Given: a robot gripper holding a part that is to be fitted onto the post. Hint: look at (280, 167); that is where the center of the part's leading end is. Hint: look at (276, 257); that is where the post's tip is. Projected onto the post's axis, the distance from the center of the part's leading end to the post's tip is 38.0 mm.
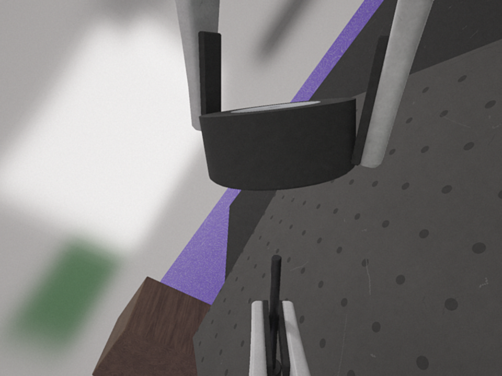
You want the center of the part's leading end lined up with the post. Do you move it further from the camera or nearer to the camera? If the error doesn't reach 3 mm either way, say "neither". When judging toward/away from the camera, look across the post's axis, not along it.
neither

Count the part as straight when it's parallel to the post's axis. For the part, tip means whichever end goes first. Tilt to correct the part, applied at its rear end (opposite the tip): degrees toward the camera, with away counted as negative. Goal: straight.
4.8°

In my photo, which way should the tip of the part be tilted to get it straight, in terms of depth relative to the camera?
Away from the camera

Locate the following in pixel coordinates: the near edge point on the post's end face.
(276, 260)

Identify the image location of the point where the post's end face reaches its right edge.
(281, 257)

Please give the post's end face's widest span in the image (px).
10 px

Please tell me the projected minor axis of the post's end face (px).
6 px

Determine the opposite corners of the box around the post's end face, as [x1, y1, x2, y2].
[271, 254, 281, 260]

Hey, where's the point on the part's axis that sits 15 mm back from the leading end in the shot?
(276, 123)

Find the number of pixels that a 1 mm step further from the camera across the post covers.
1.6

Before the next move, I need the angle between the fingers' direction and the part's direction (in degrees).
12.6°

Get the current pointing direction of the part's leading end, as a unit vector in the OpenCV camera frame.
[0.12, 0.94, 0.31]

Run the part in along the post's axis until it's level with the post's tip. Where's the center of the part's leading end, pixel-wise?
(276, 257)

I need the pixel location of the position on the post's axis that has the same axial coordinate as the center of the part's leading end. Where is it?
(280, 167)

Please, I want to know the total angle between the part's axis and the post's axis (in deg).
8.7°
